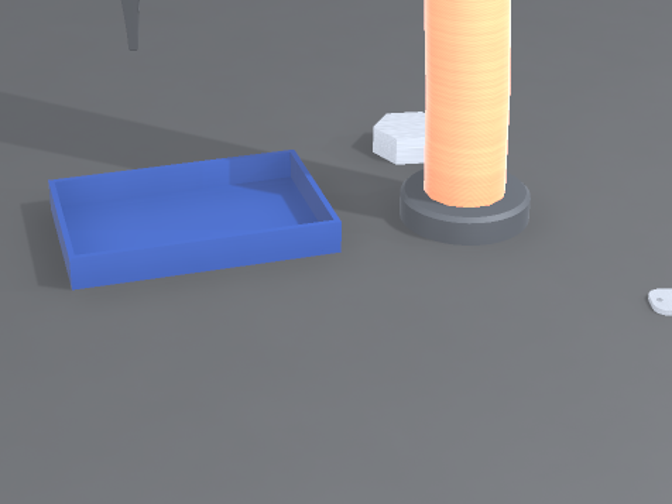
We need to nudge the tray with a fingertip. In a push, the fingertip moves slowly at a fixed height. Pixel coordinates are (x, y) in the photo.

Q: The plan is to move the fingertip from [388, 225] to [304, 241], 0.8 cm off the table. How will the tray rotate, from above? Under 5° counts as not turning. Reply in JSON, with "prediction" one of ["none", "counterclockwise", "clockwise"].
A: {"prediction": "clockwise"}
